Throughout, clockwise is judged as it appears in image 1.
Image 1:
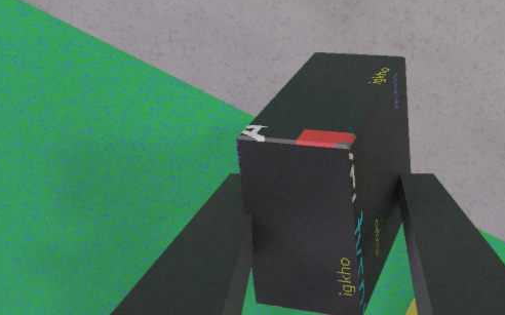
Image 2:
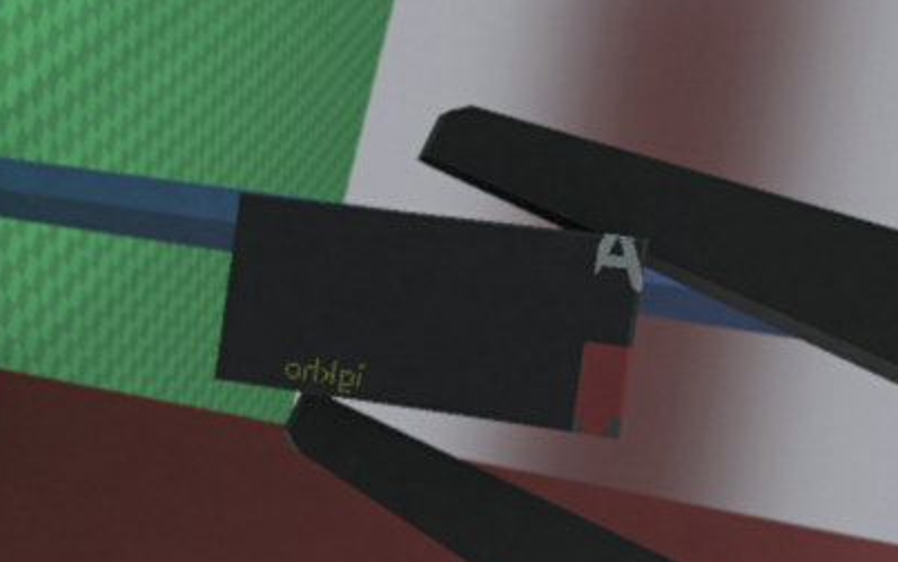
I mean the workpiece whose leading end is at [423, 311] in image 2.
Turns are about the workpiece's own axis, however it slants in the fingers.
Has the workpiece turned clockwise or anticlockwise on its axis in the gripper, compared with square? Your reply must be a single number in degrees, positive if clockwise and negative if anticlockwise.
18
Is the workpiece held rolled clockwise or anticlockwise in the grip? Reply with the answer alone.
clockwise
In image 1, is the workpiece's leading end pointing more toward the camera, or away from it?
away
